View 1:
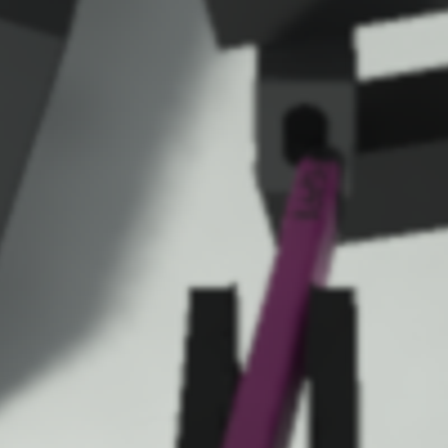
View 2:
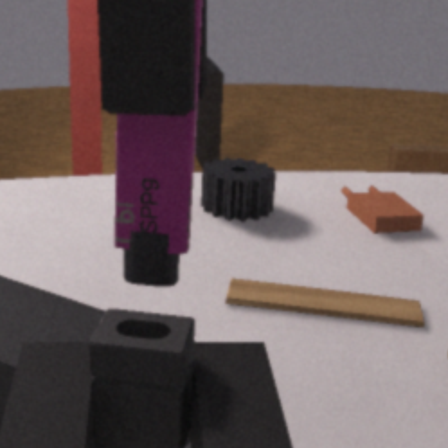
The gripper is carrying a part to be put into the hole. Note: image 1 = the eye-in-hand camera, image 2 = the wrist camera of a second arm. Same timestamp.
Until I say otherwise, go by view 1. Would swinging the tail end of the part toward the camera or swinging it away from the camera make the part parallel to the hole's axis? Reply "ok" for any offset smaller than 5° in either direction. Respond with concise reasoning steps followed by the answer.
If it were straight, the part would be seen about 35° from end-on
It's seen about 35° from end-on
Its tail end leans 35 - 35 = 0°
So: ok
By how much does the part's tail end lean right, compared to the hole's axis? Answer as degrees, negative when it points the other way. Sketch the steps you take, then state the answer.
Leading end at (325, 175)
30 mm back along its center line: (283, 343)
If it were straight, that would be at (324, 347)
The difference has a component of 41.1 px left
At about 10.1 px/mm, that's 41.1 / 10.1 = 4.1 mm
Its tail end leans asin(4.1 / 30) = 8° that way, so its leading end points right
So: -8
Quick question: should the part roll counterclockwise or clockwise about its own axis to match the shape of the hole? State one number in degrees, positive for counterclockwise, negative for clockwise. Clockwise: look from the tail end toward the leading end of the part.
-1
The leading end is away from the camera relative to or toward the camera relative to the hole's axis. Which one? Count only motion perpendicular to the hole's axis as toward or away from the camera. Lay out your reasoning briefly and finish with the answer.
View 1: leading end at (325, 175), hole at (305, 137)
View 2: leading end at (150, 280), hole at (143, 329)
Let g be the gap along the axis, d the offset away from view 1's camera, and s the offset to the right in view 1
s ≈ 2.4 mm
In view 1 it looks 4.3 mm out along the axis: 0.55 g + 0.83 d - 0.01 s = 4.3
In view 2 it looks 7.6 mm out along the axis: 0.85 g + 0.12 d - 0.51 s = 7.6
Solving: g = 10.6 mm, d = -1.8 mm
So: toward
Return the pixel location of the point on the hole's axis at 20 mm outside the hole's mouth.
(303, 238)
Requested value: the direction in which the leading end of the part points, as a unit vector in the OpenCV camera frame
[0.14, -0.58, 0.80]
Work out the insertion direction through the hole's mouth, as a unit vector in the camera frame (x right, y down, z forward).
[0.01, -0.60, 0.80]
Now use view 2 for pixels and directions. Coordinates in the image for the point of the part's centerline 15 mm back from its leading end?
(154, 186)
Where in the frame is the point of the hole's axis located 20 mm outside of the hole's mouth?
(142, 218)
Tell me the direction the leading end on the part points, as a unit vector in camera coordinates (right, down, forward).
[-0.04, 0.91, 0.42]
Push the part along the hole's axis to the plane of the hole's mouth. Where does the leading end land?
(151, 338)
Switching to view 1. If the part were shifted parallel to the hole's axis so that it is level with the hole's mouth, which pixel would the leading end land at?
(325, 124)
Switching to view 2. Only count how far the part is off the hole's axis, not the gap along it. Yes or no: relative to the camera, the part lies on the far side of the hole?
No
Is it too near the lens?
Yes
